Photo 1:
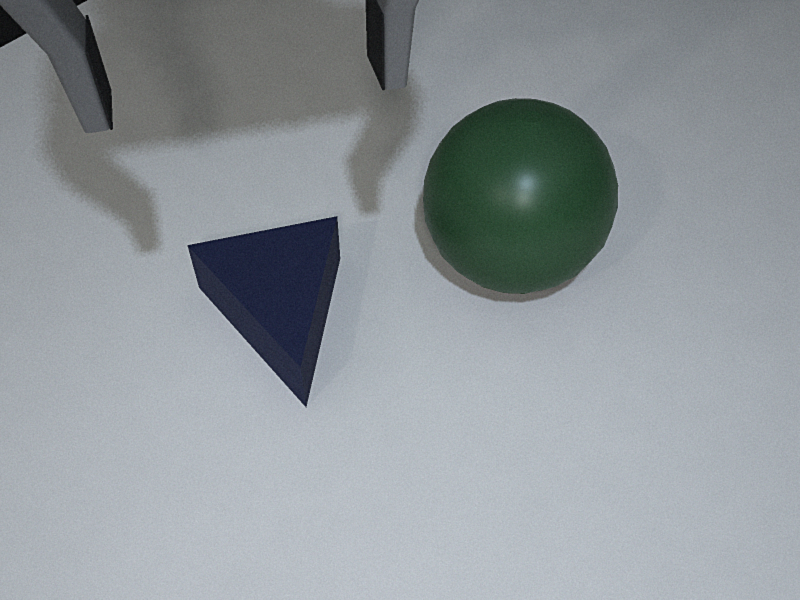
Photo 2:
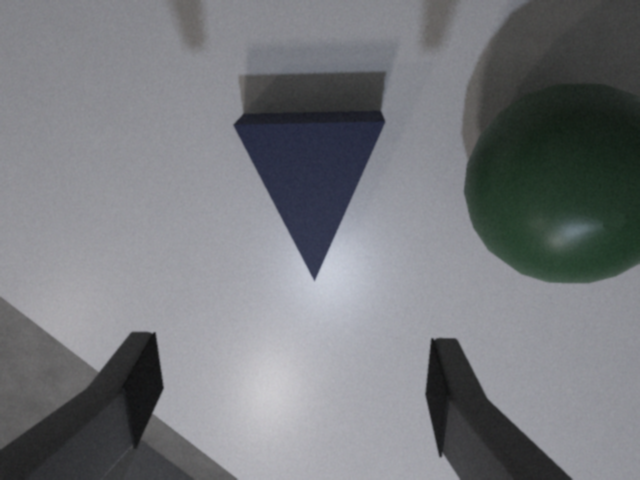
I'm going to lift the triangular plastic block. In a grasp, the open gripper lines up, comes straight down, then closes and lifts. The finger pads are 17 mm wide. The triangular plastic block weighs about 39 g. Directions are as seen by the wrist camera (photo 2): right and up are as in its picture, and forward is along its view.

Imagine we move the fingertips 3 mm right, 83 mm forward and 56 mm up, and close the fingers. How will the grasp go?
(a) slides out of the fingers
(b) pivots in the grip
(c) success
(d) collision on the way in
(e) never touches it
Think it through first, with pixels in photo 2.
Open fingertips: (229, 177) and (393, 179)
Their height above the table: 12 mm
Way in: clear.
The fingers overlap it by 11 mm from their tips.
Width at the pads: 42 mm
Once gripped, the pads press on it about 25° from head-on.
Weight: about 39 g
Center of mass: (312, 172), 2 mm horizontally from the middle of where it's gripped
The pads can hold that.
Answer: c

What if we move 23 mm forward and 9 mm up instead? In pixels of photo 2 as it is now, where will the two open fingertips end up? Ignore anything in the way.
(184, 311) and (411, 316)
